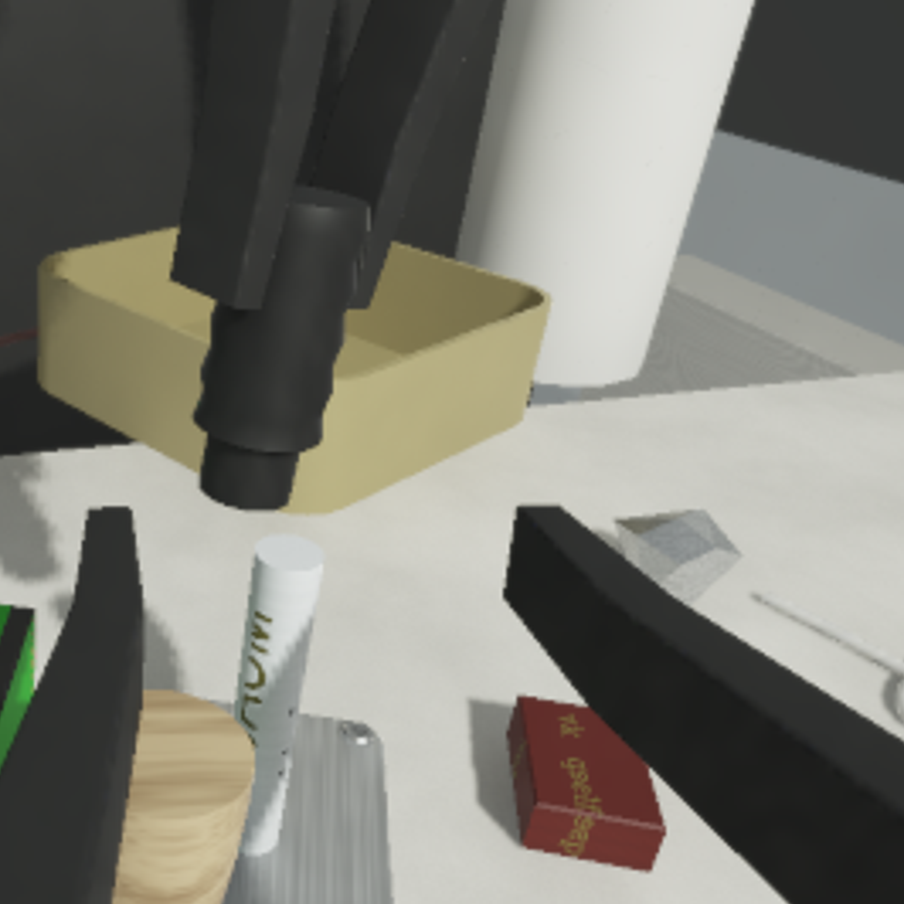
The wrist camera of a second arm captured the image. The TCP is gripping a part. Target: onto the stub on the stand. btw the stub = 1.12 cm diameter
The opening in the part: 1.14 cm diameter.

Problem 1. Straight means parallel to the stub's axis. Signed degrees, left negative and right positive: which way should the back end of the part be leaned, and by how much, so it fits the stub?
-4°

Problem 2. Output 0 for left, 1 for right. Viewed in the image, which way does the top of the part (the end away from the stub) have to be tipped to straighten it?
0

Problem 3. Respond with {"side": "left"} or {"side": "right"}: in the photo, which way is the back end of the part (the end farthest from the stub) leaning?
{"side": "right"}

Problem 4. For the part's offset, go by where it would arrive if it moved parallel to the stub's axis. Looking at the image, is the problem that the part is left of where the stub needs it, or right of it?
It's left of it.

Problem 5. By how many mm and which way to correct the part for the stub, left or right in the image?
8.7 mm right

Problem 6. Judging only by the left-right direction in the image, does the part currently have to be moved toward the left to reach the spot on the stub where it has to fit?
No

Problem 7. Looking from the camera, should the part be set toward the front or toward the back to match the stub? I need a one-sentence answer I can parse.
It should be set toward the front.

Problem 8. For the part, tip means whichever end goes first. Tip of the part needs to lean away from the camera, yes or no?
Yes

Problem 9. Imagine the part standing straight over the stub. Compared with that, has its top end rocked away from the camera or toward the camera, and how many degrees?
Away from the camera, 6 degrees.
